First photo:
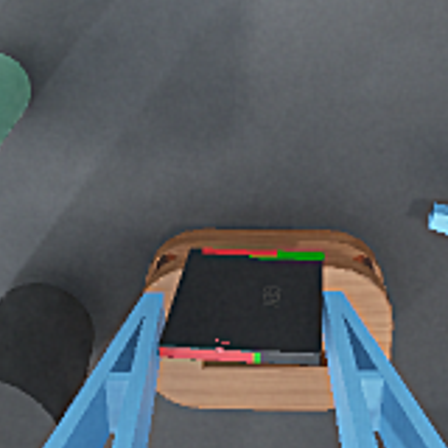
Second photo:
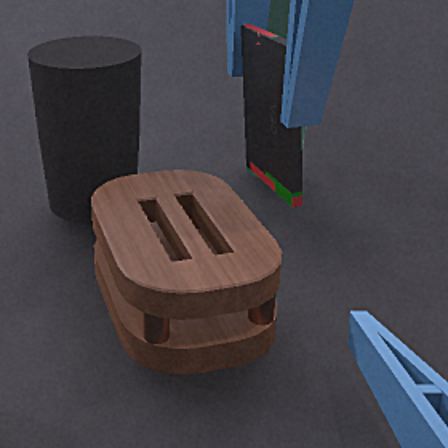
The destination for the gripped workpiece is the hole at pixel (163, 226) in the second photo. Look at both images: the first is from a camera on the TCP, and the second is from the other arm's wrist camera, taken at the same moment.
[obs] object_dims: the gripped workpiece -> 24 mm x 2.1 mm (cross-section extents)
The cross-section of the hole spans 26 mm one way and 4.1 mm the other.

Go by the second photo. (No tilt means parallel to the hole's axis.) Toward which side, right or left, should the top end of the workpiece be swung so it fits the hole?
right

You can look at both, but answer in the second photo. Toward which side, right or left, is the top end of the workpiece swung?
left

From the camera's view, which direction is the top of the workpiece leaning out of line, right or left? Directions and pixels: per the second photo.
Left

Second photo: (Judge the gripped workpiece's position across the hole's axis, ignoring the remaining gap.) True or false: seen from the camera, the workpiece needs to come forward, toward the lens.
True

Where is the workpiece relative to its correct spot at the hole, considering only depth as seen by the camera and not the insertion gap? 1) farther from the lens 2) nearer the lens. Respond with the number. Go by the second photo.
1

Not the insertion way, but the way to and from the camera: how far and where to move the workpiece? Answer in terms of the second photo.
11 mm closer to the camera

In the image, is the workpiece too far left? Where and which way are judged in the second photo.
No

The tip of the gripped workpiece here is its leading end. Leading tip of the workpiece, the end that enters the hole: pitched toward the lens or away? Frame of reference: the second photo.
Toward the lens
